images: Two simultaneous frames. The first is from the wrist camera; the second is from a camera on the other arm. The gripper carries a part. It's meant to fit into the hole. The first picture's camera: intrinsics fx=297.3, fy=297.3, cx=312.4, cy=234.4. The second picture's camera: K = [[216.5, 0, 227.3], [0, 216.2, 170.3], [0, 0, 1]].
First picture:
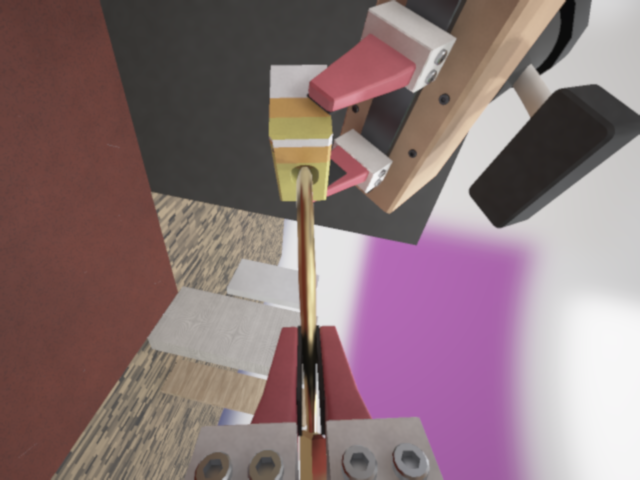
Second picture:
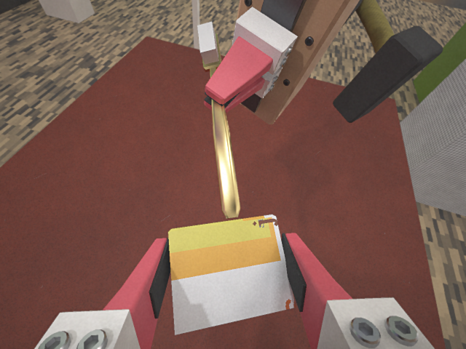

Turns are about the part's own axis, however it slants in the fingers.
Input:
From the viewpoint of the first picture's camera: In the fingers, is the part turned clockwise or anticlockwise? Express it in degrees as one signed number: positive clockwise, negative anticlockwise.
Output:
18
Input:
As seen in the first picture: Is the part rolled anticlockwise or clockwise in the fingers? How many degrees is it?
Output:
Clockwise, 18°
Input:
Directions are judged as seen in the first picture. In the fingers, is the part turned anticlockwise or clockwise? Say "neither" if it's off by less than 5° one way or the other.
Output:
Clockwise
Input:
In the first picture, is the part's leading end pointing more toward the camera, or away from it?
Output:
Away
